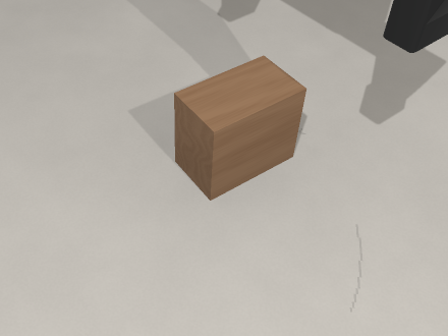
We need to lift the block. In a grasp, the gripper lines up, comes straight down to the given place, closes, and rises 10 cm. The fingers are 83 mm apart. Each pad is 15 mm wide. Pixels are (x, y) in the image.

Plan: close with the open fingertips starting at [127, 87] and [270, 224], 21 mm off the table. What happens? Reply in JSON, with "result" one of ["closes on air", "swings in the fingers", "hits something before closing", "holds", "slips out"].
{"result": "holds"}
